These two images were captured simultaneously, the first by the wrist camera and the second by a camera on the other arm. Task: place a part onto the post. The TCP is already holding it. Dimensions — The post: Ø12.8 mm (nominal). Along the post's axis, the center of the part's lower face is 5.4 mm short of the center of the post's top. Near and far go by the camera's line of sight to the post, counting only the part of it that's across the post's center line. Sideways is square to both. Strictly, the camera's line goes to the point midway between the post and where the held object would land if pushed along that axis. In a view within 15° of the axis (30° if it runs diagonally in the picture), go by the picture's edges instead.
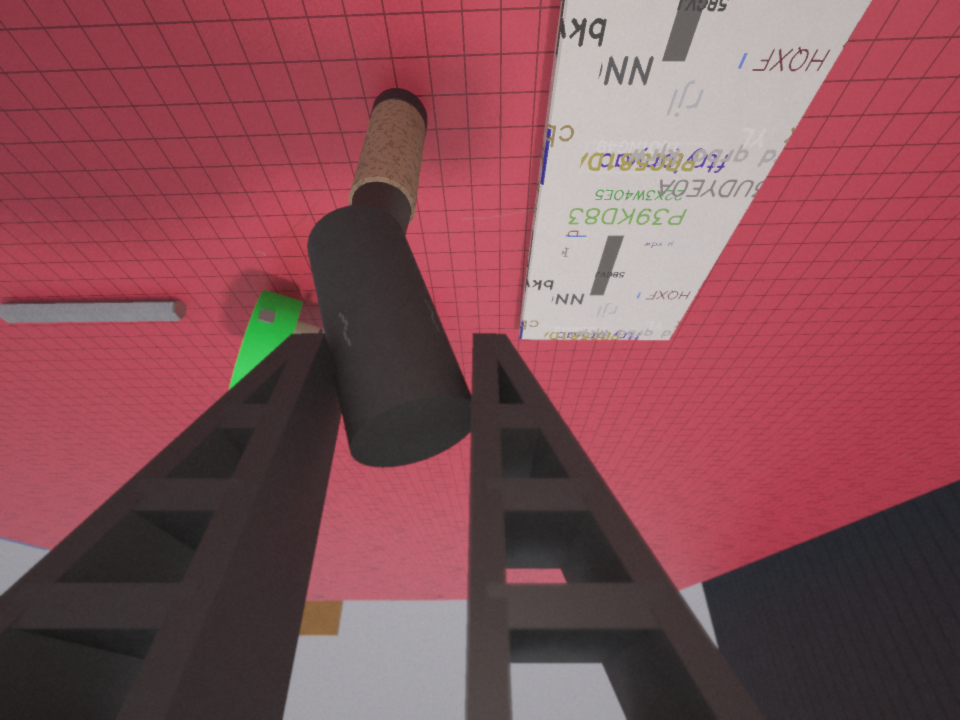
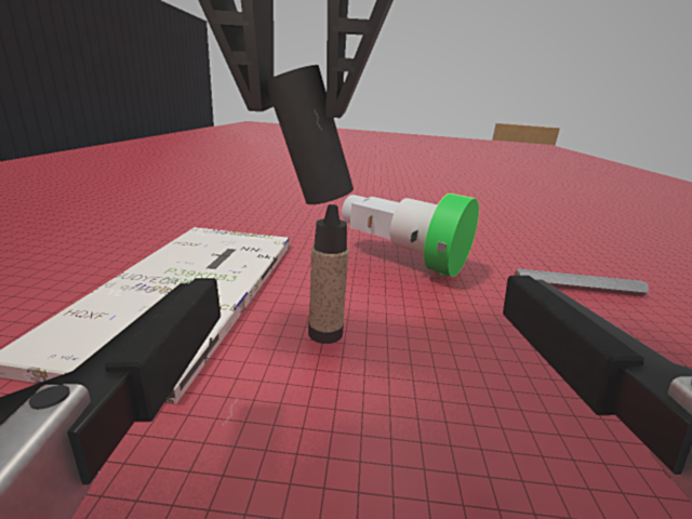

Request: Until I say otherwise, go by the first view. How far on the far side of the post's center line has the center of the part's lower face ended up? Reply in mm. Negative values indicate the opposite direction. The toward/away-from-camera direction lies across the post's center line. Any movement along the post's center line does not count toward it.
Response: -7.5
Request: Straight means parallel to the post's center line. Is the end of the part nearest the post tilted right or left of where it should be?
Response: left
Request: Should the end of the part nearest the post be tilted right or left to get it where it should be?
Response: right
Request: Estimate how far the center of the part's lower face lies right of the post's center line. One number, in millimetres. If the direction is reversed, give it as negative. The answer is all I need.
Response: -2.8
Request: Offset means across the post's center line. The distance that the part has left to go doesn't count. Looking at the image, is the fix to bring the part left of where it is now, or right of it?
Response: The fix is to bring it right.
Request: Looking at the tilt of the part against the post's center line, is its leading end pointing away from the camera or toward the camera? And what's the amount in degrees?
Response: 8 degrees away
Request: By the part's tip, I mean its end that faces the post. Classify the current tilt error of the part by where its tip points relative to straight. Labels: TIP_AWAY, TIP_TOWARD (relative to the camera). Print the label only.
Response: TIP_AWAY
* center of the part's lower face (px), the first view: [357, 246]
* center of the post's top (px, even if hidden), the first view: [371, 259]
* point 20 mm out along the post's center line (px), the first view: [355, 340]
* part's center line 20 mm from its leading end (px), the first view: [383, 329]
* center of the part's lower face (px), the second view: [330, 196]
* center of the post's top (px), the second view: [332, 205]
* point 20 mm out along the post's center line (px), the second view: [335, 148]
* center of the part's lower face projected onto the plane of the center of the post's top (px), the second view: [329, 211]
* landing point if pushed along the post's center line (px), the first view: [362, 226]
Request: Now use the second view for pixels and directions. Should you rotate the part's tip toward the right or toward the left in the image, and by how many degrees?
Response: Toward the left, 20°
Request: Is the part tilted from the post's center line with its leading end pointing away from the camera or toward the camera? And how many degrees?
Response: 2 degrees toward
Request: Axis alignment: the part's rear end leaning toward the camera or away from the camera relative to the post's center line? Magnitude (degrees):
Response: 2 degrees away
